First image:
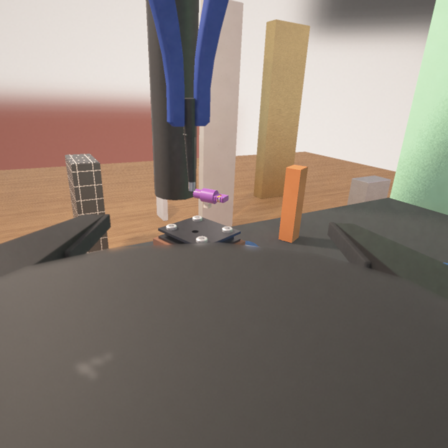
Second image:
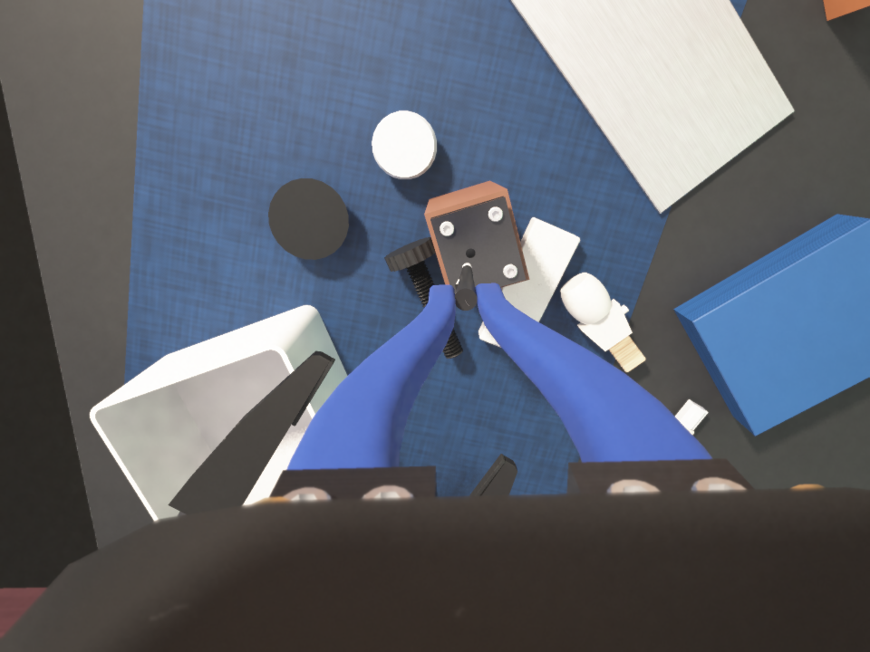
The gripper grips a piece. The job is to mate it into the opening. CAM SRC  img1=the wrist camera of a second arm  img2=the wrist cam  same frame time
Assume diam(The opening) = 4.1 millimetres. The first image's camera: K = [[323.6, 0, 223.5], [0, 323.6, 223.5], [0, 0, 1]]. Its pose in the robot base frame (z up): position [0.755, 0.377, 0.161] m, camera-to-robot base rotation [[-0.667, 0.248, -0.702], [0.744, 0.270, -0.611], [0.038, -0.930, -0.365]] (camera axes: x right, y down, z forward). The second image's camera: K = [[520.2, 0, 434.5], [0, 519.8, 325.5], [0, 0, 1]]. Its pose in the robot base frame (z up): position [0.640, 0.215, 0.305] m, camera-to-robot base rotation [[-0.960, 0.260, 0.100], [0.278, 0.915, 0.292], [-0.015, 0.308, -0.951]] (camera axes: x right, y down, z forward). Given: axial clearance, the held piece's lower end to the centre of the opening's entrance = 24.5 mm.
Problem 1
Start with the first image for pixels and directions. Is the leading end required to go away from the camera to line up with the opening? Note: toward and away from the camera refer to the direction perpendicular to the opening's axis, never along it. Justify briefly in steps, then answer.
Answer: Leading end at (192, 190), opening at (195, 231)
Gap along the axis ≈ 24.5 mm
Pushed straight in, it lands at (192, 232)
Its miss has a component of 1.4 px towards the camera
Scale that way ≈ 0.7 px/mm
Offset = 1.4 / 0.7 = 2.0 mm
Final answer: yes

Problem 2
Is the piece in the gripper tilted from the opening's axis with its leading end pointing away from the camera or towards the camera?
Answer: away
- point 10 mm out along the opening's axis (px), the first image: (195, 214)
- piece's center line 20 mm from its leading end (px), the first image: (190, 152)
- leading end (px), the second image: (467, 267)
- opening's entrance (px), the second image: (470, 253)
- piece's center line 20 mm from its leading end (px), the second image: (466, 279)
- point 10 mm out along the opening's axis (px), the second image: (471, 257)
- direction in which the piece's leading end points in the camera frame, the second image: [0.07, -0.31, 0.95]
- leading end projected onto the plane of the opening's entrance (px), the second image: (464, 255)
